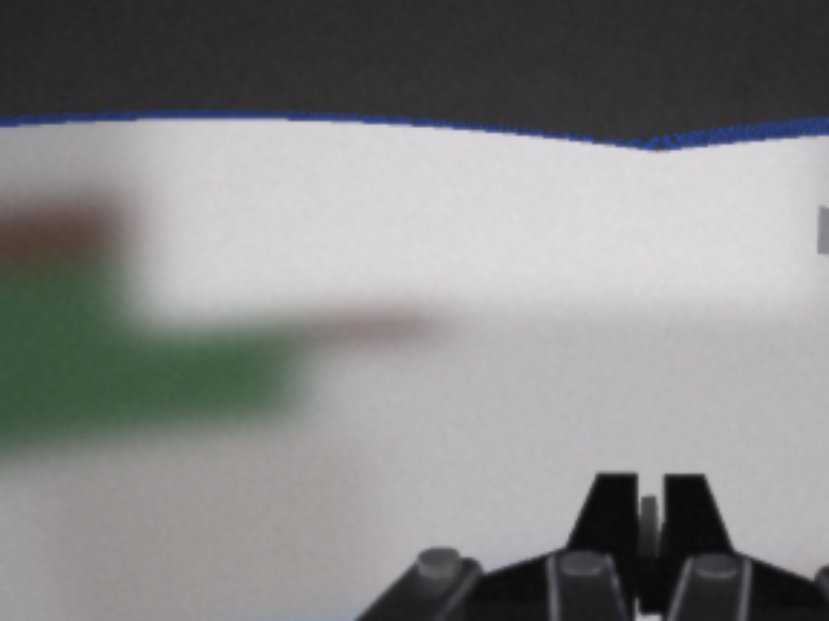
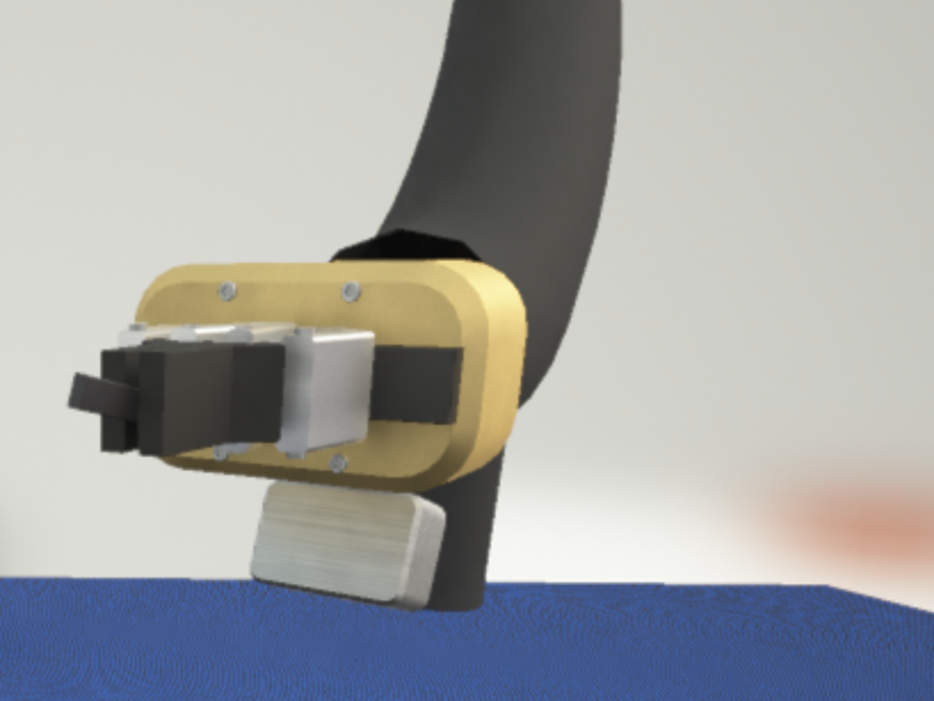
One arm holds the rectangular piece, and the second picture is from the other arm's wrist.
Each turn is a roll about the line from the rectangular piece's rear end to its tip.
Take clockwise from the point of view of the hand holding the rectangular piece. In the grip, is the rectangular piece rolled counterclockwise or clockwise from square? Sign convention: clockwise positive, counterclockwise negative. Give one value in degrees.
-7
